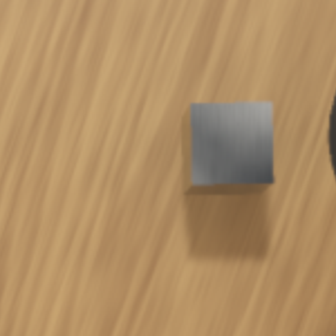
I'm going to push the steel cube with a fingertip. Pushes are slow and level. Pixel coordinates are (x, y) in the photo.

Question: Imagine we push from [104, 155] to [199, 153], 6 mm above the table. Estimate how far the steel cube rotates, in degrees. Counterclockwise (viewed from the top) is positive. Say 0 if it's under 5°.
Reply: 0
